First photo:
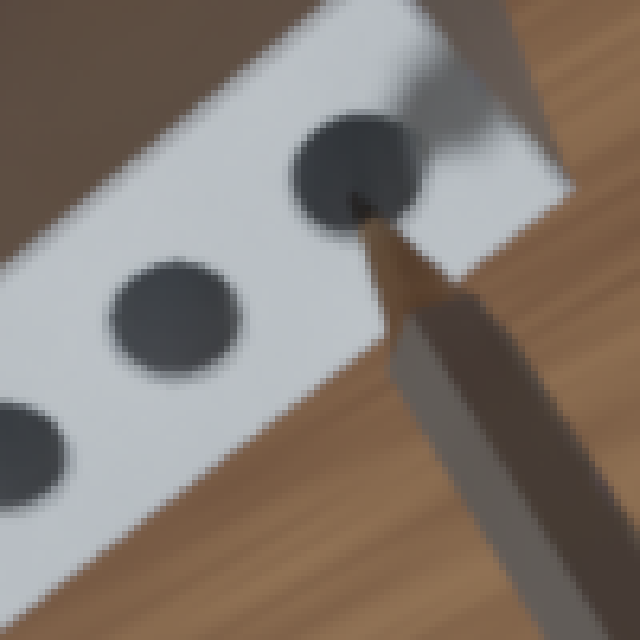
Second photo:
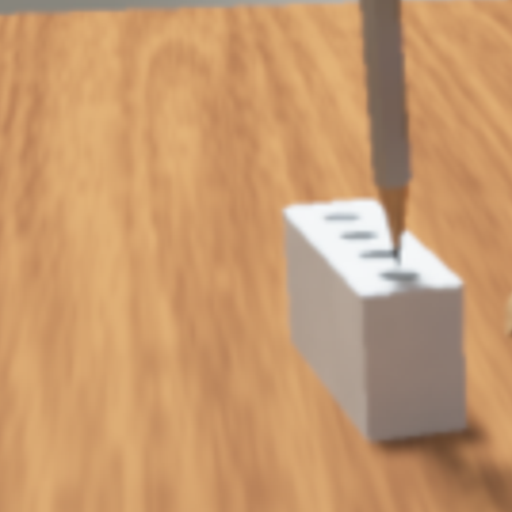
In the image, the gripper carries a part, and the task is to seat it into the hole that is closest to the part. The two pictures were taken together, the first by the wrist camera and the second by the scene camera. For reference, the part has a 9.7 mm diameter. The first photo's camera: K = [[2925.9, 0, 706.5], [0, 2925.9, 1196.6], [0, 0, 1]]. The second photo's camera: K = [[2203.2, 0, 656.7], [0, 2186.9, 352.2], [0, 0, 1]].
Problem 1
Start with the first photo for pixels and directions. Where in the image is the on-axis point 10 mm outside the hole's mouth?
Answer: (380, 250)

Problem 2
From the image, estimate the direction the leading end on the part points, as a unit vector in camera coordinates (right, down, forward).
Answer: [-0.38, -0.70, 0.60]

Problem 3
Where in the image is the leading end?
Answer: (354, 198)

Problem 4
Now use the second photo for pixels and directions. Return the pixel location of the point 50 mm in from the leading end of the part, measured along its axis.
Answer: (385, 73)

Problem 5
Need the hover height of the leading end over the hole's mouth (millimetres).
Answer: 1.8 mm

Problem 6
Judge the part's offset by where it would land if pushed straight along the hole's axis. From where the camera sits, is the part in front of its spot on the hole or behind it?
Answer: behind

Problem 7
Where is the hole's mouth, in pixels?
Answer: (399, 274)

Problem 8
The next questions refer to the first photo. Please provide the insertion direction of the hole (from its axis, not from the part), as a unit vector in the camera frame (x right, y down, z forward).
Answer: [-0.23, -0.75, 0.62]

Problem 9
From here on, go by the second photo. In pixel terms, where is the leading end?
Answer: (398, 266)

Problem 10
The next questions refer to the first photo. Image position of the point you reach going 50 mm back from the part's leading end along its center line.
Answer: (581, 567)

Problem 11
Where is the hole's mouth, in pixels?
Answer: (359, 178)

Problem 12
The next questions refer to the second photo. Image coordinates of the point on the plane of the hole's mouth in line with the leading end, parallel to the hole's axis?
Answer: (398, 273)

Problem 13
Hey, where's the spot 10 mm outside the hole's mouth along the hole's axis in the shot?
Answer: (398, 234)

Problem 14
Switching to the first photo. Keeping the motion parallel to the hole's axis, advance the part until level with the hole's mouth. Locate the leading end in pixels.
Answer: (351, 185)

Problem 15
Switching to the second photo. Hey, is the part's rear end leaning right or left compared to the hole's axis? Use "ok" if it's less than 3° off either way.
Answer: ok

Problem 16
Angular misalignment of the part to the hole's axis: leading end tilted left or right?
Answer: right

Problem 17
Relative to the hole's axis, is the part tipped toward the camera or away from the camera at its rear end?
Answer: toward

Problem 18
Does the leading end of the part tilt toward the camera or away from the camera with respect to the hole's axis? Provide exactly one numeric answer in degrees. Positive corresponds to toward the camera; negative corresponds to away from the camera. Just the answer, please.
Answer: -9
